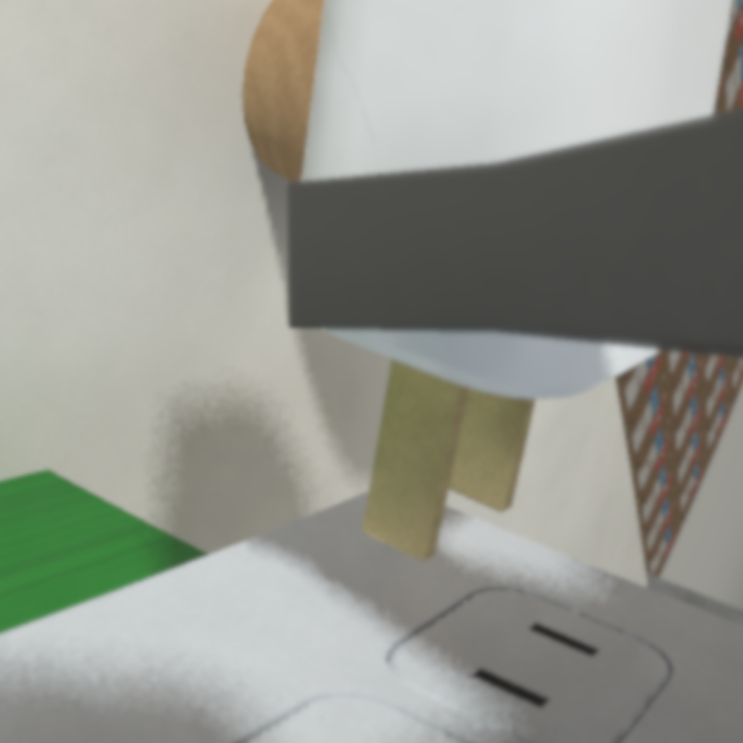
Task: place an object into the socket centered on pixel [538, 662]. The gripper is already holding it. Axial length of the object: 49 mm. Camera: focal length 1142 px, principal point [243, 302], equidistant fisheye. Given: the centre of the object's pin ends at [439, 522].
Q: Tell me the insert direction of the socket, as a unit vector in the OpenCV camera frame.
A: [-0.19, 0.96, 0.22]
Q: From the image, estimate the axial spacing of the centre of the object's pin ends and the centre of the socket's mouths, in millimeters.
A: 11.5
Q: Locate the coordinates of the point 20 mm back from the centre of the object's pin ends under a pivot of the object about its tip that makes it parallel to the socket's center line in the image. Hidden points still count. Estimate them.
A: [496, 295]
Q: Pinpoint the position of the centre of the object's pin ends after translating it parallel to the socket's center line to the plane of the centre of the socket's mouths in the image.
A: [407, 637]
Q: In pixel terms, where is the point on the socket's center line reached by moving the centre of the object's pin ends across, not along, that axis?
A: [575, 549]
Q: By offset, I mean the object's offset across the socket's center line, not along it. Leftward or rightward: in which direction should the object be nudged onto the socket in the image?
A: Rightward
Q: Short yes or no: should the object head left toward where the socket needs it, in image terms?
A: No
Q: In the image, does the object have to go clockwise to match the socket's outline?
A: No.
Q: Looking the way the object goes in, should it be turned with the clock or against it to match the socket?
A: Against it
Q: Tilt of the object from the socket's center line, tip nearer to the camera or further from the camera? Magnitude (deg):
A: 6.1 deg further
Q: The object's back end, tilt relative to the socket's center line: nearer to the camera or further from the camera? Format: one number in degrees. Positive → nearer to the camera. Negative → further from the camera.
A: 6.1
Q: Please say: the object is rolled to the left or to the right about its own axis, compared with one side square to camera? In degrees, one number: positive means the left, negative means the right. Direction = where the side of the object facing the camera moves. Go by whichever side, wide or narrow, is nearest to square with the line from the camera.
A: 27.4
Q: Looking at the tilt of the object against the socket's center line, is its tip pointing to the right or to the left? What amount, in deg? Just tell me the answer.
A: 2.4 deg right
